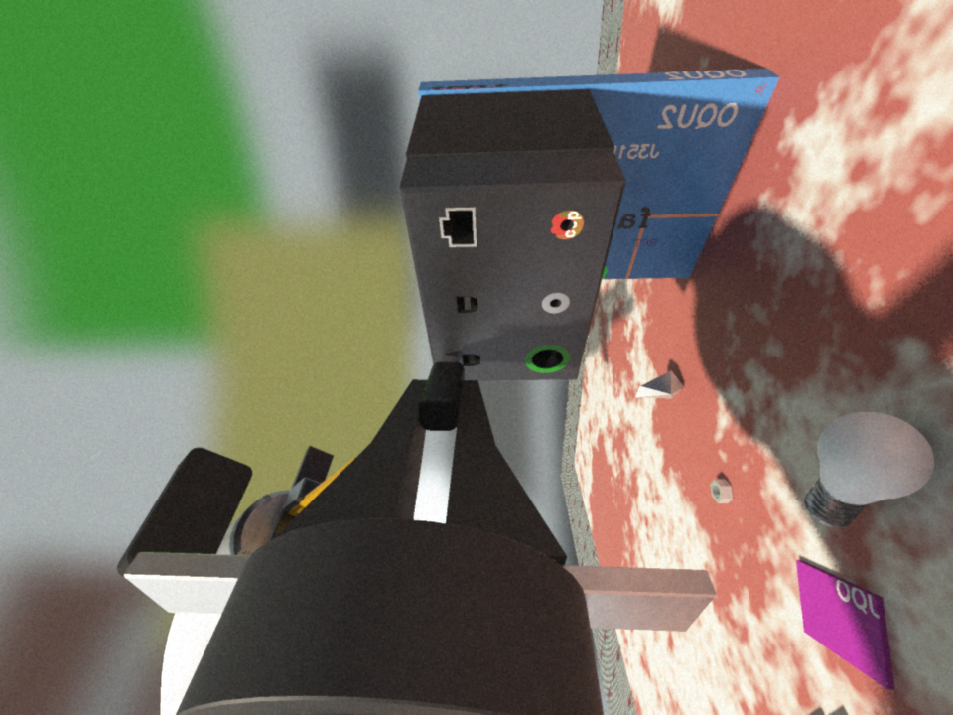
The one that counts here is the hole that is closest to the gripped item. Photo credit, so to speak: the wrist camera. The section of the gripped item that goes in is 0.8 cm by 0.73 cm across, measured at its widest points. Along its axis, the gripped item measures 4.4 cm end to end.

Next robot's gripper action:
Tilt the gripped item's back end 3° to the right and 28° further from the camera, pivoting on its tip. Shift the gripped item 9 mm to the right. Then guide it straight in.

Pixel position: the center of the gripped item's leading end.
(451, 363)

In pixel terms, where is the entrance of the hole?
(471, 360)

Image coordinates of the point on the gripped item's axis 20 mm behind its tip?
(446, 383)

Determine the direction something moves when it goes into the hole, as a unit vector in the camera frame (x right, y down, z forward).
[0.01, -0.77, 0.64]

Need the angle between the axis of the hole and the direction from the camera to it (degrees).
51

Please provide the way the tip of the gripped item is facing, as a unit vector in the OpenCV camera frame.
[0.04, -0.37, 0.93]

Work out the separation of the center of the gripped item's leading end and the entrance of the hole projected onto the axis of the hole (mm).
2

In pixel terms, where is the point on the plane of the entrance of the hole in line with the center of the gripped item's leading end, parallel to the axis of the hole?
(451, 359)

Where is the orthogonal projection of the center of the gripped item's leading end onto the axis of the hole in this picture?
(471, 363)
